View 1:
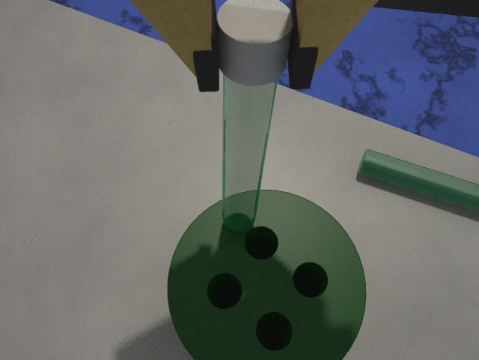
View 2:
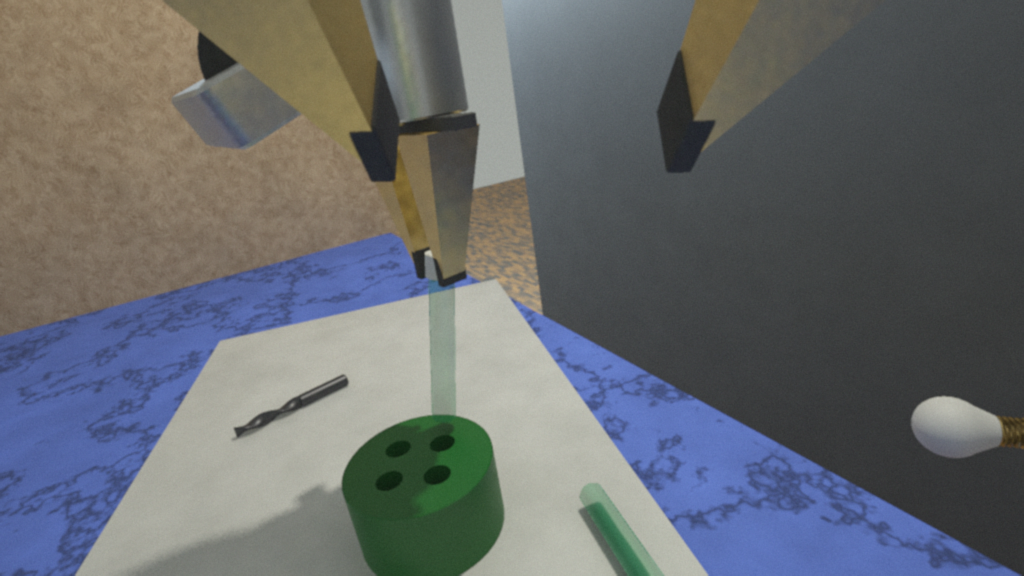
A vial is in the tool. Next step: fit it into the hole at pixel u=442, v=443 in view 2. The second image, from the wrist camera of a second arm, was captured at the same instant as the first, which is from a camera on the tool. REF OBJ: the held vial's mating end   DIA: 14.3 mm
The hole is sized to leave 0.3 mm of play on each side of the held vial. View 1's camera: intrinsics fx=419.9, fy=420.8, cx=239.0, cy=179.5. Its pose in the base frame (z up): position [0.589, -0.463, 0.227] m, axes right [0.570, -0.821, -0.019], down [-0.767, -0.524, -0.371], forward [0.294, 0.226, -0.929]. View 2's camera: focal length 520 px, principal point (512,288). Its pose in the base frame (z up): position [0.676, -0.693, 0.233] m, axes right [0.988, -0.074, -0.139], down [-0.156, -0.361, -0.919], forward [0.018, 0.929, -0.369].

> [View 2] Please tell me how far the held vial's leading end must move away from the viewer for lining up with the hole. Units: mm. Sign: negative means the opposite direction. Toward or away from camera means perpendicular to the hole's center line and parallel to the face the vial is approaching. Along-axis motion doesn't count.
-13
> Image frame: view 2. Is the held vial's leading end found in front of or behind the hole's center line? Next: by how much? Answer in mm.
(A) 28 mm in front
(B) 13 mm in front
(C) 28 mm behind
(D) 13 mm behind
D
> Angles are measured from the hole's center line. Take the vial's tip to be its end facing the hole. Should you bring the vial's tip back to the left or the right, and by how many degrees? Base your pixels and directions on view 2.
The right, 10°
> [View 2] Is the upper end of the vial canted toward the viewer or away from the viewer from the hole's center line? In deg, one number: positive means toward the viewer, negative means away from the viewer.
-1
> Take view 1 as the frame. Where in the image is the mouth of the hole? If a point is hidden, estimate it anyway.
(261,242)
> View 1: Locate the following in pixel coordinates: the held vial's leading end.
(238,216)
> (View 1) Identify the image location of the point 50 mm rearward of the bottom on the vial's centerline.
(244,148)
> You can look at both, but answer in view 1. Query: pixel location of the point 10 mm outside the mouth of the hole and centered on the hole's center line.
(262,237)
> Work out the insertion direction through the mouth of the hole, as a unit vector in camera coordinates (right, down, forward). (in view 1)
[0.02, 0.37, 0.93]
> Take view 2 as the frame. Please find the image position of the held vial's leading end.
(444,416)
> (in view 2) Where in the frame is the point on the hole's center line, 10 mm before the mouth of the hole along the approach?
(439,428)
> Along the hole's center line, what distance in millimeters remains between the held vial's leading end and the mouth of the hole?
9 mm
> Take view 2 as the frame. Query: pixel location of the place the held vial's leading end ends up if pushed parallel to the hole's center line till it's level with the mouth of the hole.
(446,428)
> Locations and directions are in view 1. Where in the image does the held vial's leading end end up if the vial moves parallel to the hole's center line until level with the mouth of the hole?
(239,222)
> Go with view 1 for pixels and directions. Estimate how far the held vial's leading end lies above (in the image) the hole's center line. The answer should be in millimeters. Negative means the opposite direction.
+9
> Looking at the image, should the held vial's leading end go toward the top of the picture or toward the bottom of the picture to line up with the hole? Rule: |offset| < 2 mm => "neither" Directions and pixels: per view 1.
down
